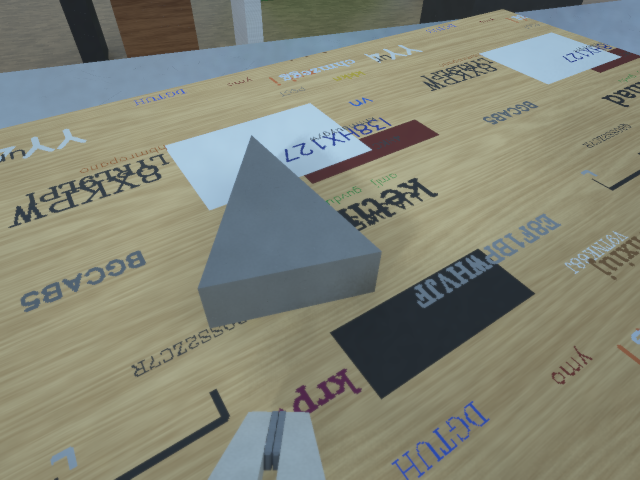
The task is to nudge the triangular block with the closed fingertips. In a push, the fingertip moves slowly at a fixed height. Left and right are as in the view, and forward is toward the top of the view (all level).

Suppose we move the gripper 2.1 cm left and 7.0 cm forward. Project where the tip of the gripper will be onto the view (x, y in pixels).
(239, 245)

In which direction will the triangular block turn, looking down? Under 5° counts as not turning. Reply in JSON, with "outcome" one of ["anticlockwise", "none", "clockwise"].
{"outcome": "clockwise"}

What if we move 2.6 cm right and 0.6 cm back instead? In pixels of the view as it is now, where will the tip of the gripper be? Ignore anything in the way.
(368, 440)
